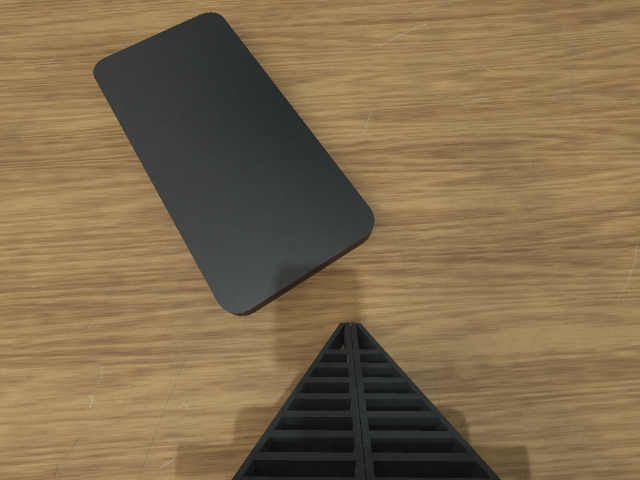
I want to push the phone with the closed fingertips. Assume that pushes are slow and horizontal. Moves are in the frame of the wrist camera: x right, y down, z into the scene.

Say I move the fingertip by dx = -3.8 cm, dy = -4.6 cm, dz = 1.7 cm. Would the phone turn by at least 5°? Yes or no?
No
